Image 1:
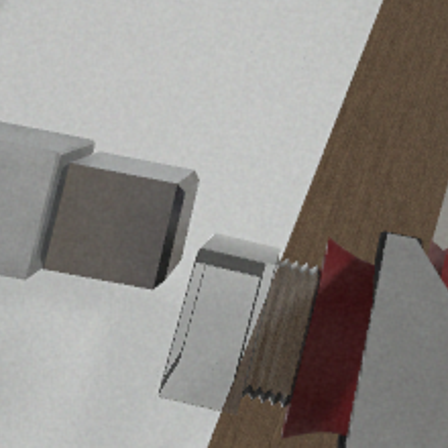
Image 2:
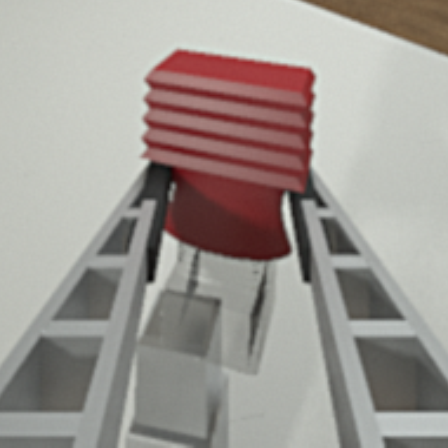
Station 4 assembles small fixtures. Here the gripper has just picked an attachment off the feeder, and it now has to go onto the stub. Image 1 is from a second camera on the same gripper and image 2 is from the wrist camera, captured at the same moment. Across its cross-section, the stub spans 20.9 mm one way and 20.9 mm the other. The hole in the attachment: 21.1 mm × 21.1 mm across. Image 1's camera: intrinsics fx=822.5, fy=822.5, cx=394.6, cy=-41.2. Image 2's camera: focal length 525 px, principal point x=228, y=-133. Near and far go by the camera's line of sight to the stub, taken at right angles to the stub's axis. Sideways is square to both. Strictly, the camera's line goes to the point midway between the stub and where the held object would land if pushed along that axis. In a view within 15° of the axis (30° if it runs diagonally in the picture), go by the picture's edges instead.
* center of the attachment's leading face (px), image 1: x=188, y=307
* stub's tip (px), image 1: x=183, y=227
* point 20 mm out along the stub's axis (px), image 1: x=276, y=245
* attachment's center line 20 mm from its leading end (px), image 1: x=284, y=330
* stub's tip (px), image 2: x=181, y=314
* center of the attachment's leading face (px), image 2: x=220, y=321
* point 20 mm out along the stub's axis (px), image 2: x=181, y=247
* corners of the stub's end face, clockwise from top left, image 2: x=162, y=288, x=215, y=297, x=202, y=344, x=143, y=334
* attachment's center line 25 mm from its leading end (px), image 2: x=225, y=232
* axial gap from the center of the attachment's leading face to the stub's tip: 5 mm
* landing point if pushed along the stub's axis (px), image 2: x=220, y=341
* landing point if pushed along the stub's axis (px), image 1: x=161, y=302

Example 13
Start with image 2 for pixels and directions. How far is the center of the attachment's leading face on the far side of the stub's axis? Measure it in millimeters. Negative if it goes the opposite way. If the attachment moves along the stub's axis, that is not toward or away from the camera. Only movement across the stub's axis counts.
-10

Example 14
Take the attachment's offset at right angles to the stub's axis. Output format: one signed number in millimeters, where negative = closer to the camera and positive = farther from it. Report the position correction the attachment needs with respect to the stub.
10

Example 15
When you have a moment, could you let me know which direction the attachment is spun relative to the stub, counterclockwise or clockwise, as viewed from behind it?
Clockwise

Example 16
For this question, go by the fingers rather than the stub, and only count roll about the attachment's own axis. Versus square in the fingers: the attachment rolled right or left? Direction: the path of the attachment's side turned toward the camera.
left

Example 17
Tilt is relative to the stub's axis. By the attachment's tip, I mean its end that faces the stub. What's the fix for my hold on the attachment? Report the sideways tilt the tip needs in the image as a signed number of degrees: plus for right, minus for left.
2.4°

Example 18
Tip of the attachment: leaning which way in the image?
Left
